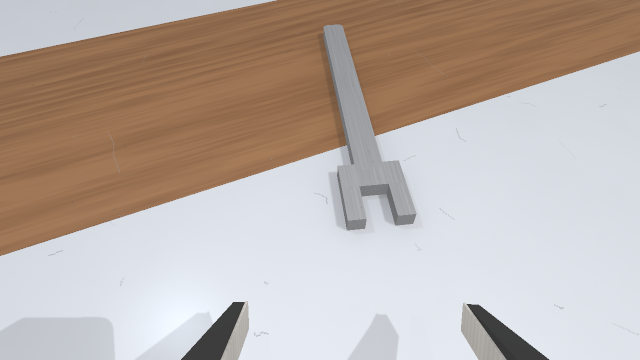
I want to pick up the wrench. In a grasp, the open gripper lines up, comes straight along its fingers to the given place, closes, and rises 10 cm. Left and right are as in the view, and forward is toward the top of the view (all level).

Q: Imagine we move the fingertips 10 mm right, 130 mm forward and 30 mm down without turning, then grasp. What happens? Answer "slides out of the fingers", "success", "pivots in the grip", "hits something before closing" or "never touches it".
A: success

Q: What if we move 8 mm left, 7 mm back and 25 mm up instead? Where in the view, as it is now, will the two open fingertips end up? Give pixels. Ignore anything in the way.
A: (202, 310) and (464, 312)

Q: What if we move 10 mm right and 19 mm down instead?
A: (281, 331) and (473, 333)

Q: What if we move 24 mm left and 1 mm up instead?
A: (177, 314) and (390, 316)

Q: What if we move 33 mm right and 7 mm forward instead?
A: (344, 293) and (550, 295)
